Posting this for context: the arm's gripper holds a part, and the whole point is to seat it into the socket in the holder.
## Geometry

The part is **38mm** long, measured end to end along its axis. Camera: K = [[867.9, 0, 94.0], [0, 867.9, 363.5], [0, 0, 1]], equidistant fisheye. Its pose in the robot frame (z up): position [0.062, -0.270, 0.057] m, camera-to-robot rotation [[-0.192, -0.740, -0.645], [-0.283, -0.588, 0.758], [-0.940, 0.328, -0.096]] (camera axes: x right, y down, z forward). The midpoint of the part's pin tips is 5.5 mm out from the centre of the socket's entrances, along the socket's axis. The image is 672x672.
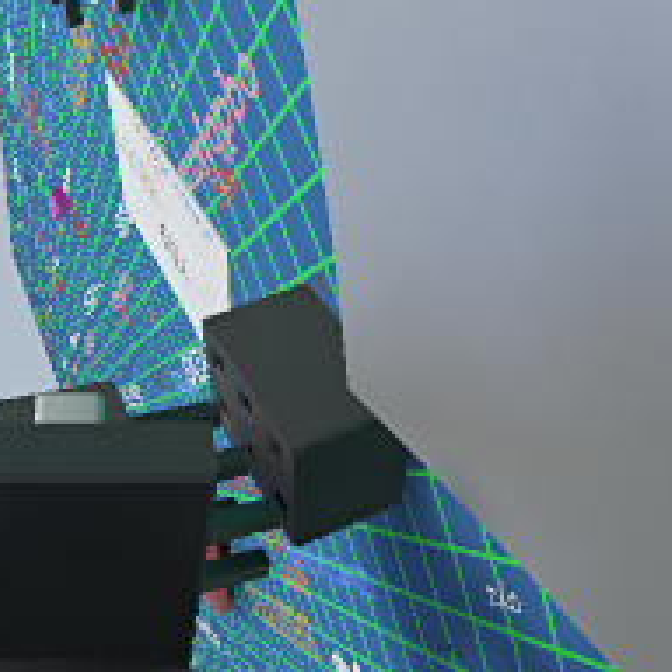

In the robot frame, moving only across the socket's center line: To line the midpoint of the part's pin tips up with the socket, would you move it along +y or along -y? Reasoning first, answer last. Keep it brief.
Move toward the bottom of the picture ≈ -8.3 mm, along [-0.65, -0.76, 0.00]
Move to the far side ≈ 4.6 mm, along [-0.76, 0.65, 0.00]
y: -8.3 × -0.76 + 4.6 × 0.65 = 9.3 mm
So: +y
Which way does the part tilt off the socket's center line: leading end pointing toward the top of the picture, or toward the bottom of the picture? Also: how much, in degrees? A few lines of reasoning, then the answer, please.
Leading end at (241, 485)
10 mm back along its center line: (185, 498)
If it were straight, that would be at (186, 506)
The difference has a component of 7.9 px toward the top of the picture
At about 6.04 px/mm, that's 7.9 / 6.04 = 1.3 mm
Its tail end leans asin(1.3 / 10) = 7° that way, so its leading end points toward the bottom of the picture
So: Down, 7°
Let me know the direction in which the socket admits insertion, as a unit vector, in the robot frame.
[0.00, 0.00, -1.00]
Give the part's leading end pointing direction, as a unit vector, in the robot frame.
[-0.20, 0.00, -0.98]
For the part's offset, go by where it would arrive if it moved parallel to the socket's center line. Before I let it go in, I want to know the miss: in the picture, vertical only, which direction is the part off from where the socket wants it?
Down
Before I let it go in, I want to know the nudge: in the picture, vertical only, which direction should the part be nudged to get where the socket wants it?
Up
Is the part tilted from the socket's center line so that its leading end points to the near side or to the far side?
Far side
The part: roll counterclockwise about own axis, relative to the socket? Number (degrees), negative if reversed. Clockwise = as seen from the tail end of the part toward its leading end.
0
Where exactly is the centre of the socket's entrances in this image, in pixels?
(248, 430)
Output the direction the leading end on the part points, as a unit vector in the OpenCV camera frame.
[0.96, -0.17, 0.22]
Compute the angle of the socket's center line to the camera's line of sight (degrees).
76°
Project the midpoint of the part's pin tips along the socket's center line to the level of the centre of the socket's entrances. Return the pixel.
(271, 474)
